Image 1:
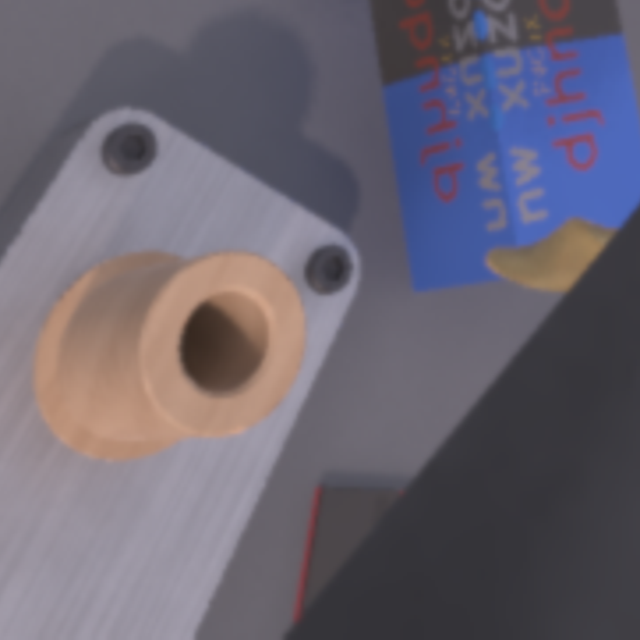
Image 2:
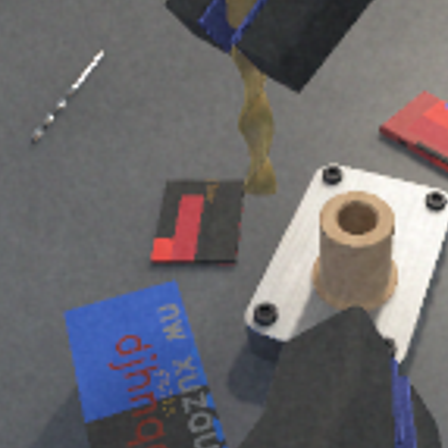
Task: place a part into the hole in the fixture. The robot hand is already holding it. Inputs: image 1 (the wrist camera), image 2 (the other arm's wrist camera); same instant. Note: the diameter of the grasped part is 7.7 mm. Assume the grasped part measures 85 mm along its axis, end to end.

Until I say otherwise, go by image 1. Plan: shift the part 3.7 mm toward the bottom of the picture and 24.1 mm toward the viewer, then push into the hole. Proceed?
Yes. It's already straight, so go ahead.

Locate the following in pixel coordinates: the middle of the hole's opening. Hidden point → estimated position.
(228, 340)

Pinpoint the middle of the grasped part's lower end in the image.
(512, 263)

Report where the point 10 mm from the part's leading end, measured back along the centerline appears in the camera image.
(567, 254)

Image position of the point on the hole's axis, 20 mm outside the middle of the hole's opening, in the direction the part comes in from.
(323, 328)

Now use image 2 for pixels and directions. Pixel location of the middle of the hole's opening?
(356, 217)

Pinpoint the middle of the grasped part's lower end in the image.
(260, 190)

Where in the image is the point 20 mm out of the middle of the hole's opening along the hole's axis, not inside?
(359, 160)

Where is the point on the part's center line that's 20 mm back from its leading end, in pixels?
(255, 124)

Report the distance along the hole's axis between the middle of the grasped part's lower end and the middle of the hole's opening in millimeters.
19.4 mm

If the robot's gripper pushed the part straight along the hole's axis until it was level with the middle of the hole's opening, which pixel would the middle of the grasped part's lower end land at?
(264, 246)

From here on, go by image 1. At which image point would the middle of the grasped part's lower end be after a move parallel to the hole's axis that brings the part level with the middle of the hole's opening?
(417, 278)
